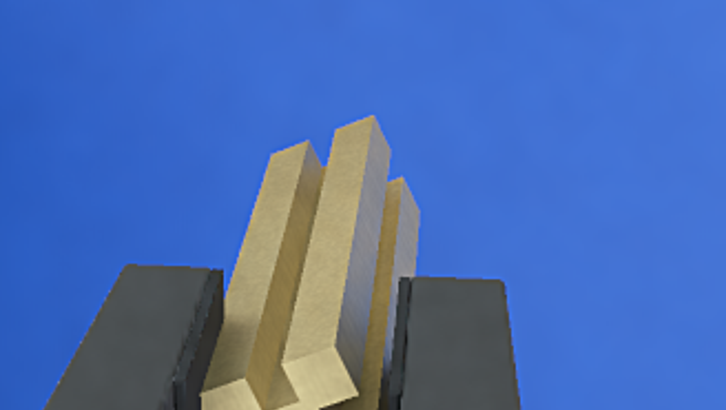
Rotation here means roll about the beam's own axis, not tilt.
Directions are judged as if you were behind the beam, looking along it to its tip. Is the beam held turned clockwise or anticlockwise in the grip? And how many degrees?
24.1° anticlockwise
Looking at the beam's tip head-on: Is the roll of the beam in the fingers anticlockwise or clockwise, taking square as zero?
Clockwise
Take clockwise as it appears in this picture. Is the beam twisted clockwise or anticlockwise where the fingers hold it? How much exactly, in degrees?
24.1° anticlockwise
